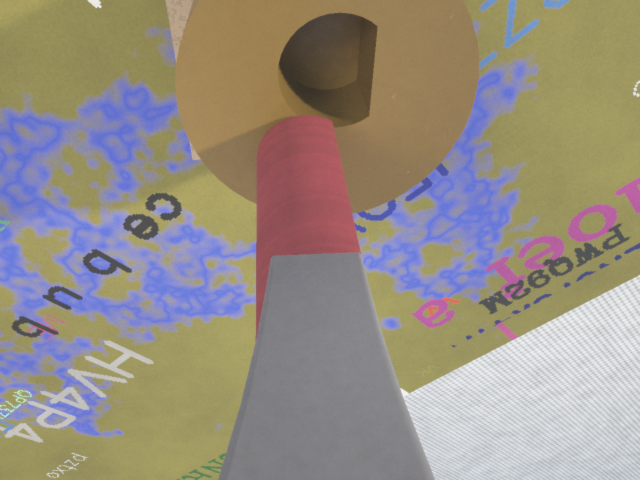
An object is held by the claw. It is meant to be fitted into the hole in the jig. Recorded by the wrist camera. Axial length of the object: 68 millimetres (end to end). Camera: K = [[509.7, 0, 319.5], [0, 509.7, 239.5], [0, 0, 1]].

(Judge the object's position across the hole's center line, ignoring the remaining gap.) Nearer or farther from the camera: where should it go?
nearer
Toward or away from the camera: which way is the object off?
Away from the camera
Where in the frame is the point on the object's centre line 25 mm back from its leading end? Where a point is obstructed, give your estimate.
(315, 237)
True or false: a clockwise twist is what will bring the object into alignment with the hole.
True
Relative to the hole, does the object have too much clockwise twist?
No.
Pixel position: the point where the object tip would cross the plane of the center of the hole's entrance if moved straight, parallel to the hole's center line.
(304, 155)
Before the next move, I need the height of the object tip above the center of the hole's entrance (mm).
0 mm
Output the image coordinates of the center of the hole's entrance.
(337, 74)
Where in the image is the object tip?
(304, 155)
